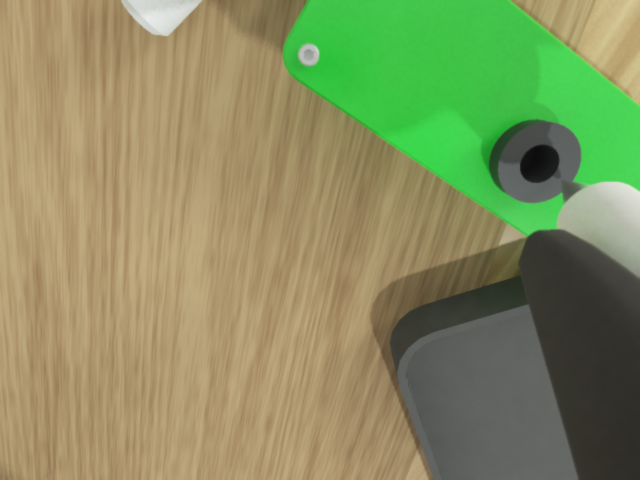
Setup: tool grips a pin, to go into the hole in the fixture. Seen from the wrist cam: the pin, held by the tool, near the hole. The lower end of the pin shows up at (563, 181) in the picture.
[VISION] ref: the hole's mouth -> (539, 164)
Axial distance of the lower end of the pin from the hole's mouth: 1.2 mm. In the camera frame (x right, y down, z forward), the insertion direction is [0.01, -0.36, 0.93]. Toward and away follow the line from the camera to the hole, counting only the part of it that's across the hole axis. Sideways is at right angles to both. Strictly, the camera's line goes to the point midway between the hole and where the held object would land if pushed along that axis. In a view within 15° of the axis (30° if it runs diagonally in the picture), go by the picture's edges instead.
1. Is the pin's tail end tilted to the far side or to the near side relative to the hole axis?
near side
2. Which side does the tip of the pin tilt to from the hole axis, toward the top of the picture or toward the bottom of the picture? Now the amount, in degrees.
up, 10 deg
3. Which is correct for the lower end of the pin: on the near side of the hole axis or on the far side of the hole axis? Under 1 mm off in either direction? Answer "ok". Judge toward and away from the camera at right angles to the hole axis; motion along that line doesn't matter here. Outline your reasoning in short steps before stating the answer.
Tip at (563, 181), hole at (539, 164)
Gap along the axis ≈ 1.2 mm
Pushed straight in, it lands at (560, 180)
Its miss has a component of 26.6 px to the far side
Scale that way ≈ 4.44 px/mm
Offset = 26.6 / 4.44 = 6.0 mm
=> far side
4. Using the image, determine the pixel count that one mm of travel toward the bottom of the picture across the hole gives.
5.1
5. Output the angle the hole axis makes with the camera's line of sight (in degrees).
29 deg
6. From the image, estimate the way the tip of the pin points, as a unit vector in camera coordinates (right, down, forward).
[0.15, -0.48, 0.86]
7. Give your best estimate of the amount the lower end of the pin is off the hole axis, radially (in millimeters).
6.1 mm
